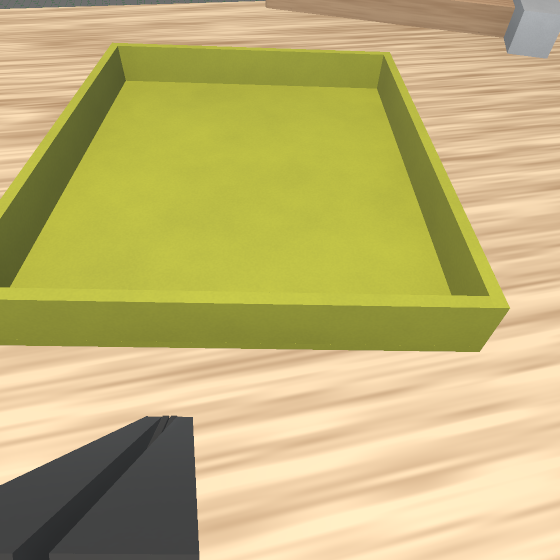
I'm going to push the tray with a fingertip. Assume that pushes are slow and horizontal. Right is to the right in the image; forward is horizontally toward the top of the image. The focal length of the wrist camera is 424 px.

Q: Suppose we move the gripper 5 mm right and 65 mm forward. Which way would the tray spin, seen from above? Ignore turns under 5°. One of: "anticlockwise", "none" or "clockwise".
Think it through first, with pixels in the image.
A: The push goes from (170, 424) to (219, 229).
In the image, it goes mostly up.
The center of mass is at (244, 164). Projected to the push's height, it's at (243, 145).
The push's line passes through the center of mass.
Pushing up, through the center of mass, slides it with almost no turn.
Answer: none
